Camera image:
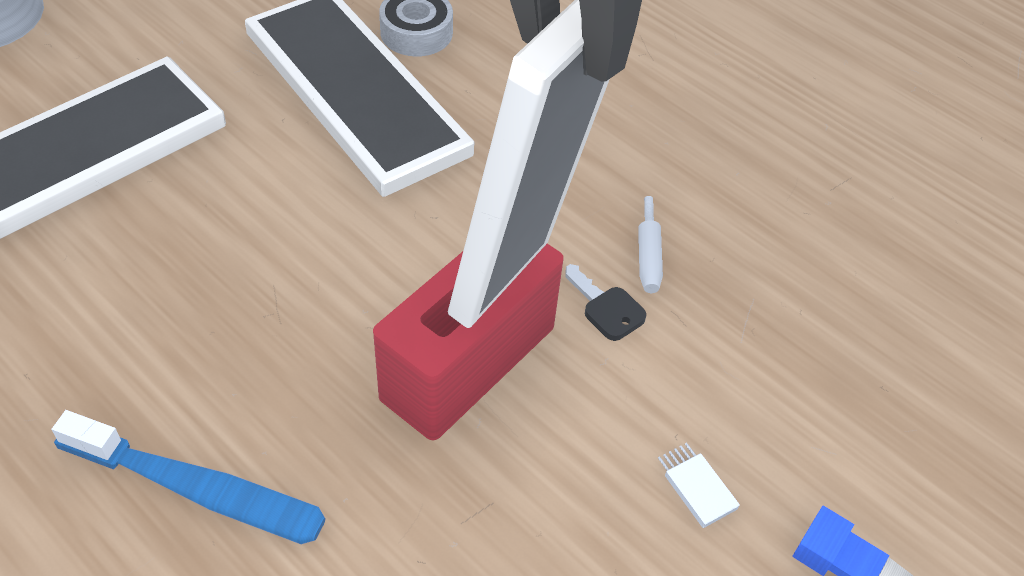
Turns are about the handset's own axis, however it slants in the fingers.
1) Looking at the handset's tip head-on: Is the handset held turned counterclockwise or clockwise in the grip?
Clockwise
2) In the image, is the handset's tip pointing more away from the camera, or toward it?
Away
